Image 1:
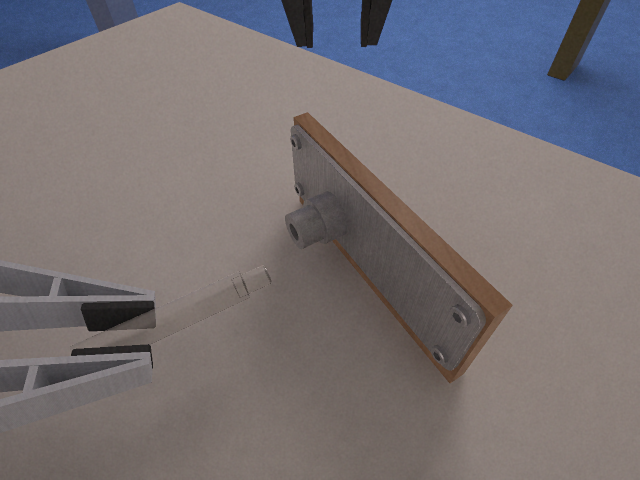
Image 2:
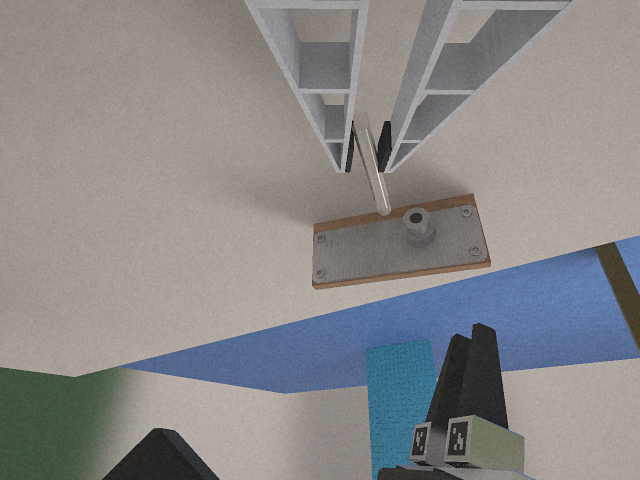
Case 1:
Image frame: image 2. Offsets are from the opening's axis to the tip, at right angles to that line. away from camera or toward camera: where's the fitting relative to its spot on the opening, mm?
toward camera, 1.5 mm
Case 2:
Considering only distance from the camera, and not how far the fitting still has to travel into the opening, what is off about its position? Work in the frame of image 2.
It is too close to the camera
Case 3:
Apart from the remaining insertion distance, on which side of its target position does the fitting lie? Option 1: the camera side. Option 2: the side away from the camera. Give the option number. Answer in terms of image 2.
1
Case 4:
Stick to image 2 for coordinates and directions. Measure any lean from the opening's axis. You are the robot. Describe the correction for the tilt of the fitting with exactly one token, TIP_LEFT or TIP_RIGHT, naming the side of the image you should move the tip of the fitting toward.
TIP_RIGHT
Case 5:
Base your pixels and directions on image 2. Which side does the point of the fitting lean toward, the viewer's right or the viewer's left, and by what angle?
The viewer's left, 2.8°
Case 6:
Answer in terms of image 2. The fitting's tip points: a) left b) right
a
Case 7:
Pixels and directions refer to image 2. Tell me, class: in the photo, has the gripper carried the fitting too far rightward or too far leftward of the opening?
It has carried it too far leftward.
